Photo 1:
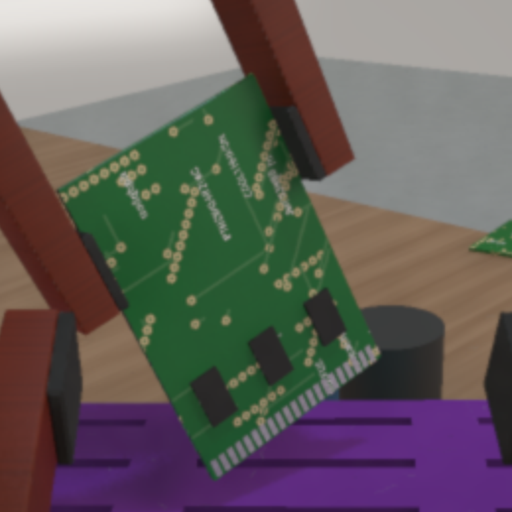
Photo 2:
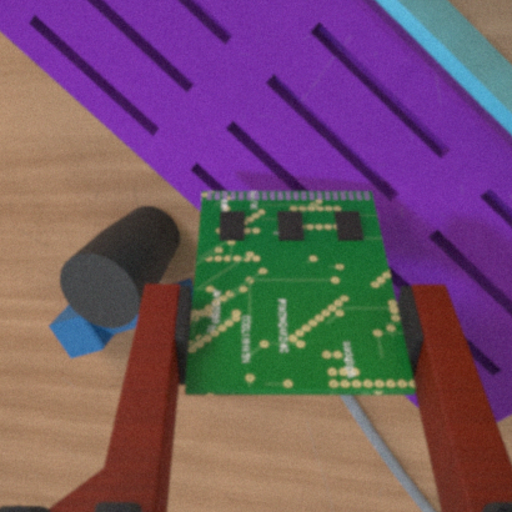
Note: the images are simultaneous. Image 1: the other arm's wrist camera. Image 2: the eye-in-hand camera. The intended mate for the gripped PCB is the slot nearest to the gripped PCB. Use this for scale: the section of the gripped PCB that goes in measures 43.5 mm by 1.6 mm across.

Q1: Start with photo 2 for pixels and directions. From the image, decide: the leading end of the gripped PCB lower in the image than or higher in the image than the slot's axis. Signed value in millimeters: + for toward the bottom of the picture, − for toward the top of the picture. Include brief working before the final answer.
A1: Leading end at (286, 193), slot at (290, 181)
Gap along the axis ≈ 12.9 mm
Pushed straight in, it lands at (299, 173)
Its miss has a component of 9.1 px toward the top of the picture
Scale that way ≈ 3.35 px/mm
Offset = 9.1 / 3.35 = 2.7 mm
So: -2.7
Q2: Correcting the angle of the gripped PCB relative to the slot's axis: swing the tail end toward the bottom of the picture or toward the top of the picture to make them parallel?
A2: Up
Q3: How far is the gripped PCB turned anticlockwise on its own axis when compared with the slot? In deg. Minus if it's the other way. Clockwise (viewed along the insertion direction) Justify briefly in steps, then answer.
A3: Across its leading end, its midline runs from (203, 193) to (370, 193)
Matched to the slot, that would run from (219, 149) to (348, 232)
So it's rolled about 38° anticlockwise
So: 38
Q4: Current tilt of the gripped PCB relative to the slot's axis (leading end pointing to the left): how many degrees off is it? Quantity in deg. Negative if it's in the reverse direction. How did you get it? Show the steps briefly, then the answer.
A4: Leading end at (286, 193)
50 mm back along its center line: (296, 337)
If it were straight, that would be at (220, 297)
The difference has a component of 72.9 px to the right
At about 4.81 px/mm, that's 72.9 / 4.81 = 15.2 mm
Its tail end leans asin(15.2 / 50) = 18° that way, so its leading end points to the left
So: 18
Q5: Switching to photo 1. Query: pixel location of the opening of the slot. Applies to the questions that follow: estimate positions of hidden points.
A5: (303, 463)
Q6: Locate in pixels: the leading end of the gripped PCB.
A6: (299, 416)
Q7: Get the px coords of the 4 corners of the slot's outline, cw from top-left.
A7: (196, 459), (415, 459), (415, 467), (194, 467)
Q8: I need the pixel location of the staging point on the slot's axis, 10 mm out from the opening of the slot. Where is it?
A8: (301, 420)
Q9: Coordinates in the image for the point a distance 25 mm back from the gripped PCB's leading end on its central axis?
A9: (247, 311)
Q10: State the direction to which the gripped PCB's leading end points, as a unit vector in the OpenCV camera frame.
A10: [0.42, 0.84, 0.33]
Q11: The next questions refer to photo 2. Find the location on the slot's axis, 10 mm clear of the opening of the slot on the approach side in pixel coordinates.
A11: (280, 196)
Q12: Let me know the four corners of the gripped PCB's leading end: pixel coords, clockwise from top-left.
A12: (203, 190), (370, 190), (369, 195), (203, 195)
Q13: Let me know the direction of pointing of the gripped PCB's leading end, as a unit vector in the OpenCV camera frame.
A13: [0.00, -0.66, 0.75]
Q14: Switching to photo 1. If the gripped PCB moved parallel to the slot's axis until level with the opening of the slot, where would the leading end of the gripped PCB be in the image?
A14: (302, 472)
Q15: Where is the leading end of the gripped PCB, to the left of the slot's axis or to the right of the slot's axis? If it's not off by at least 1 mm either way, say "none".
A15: none
